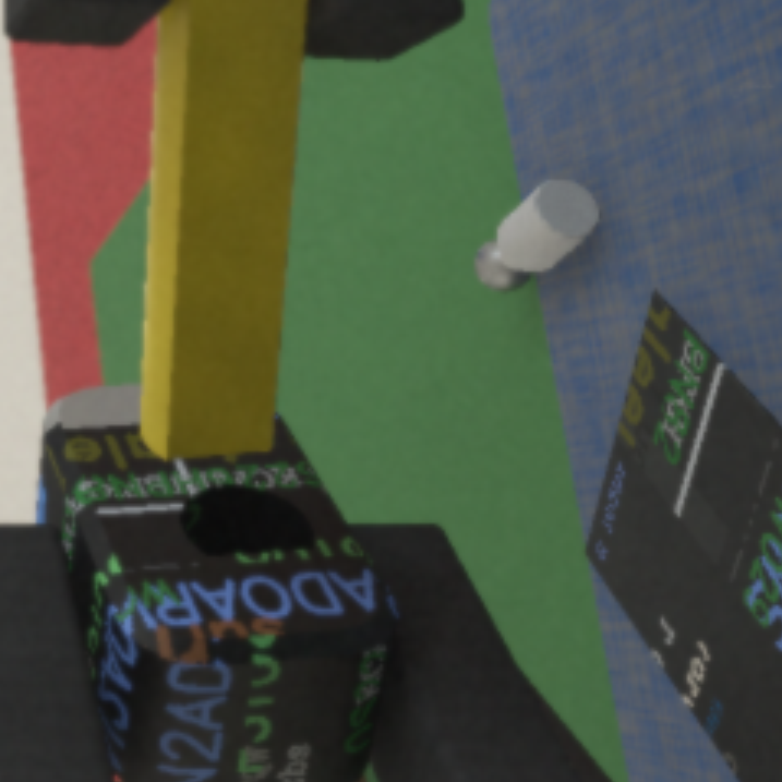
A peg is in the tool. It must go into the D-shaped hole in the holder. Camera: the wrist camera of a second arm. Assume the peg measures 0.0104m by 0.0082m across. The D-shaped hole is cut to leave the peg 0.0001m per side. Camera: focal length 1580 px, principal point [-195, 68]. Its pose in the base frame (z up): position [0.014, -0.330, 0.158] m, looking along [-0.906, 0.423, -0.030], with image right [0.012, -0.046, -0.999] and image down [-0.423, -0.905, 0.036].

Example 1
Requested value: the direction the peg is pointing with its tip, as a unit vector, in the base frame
[-0.72, -0.69, -0.02]
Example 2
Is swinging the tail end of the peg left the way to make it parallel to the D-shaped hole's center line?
No
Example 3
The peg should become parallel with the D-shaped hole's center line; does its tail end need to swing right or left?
Right
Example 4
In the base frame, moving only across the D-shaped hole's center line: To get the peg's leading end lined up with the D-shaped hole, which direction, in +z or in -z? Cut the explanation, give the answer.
-z
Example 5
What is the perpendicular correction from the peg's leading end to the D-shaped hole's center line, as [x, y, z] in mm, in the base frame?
[0.8, -1.1, -3.9]
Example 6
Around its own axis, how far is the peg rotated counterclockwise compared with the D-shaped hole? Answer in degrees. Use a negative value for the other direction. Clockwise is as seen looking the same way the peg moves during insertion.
0
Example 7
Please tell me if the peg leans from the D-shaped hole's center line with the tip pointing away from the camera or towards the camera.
Towards
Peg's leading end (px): [205, 437]
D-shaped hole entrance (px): [246, 526]
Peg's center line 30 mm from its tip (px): [226, 94]
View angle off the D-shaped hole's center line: 51°
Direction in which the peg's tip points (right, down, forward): [0.04, 0.93, 0.36]
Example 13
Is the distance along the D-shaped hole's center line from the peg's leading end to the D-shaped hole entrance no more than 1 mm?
No
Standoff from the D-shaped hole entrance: 8 mm
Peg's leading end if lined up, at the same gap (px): [258, 446]
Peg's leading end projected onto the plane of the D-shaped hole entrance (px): [195, 517]
